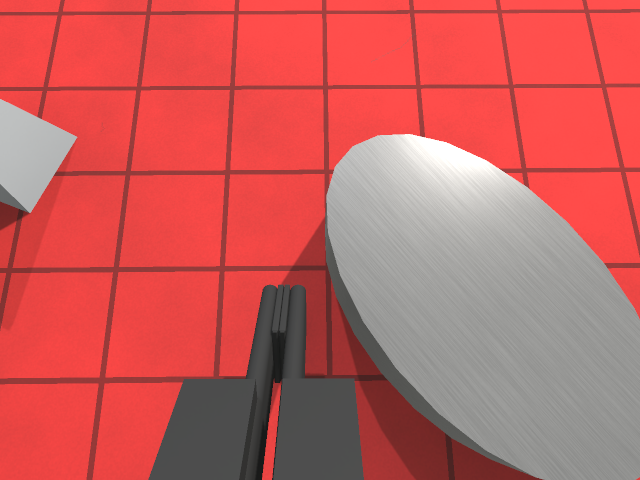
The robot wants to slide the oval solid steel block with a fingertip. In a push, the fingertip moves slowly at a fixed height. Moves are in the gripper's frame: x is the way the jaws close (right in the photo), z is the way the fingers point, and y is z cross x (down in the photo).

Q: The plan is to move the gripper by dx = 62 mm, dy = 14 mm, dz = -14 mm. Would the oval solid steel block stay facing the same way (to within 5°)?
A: No.

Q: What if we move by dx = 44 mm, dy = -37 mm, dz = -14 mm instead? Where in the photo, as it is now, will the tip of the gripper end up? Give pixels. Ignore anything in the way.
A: (460, 216)

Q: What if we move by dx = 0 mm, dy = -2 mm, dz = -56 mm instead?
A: (266, 465)

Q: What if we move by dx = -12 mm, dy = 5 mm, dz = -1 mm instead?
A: (246, 324)
